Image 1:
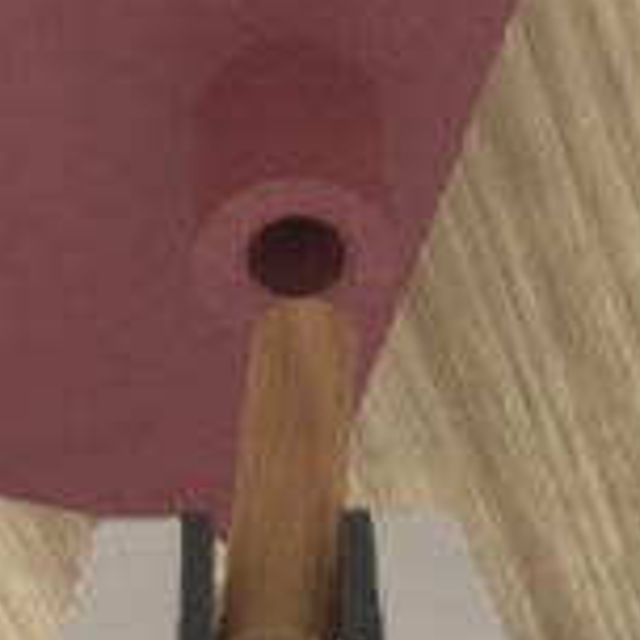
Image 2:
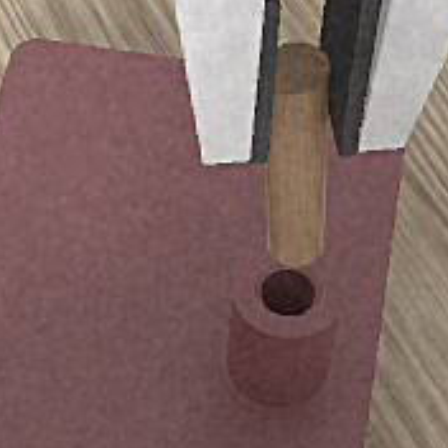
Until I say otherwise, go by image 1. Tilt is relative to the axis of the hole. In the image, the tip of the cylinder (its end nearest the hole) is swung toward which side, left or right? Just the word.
right
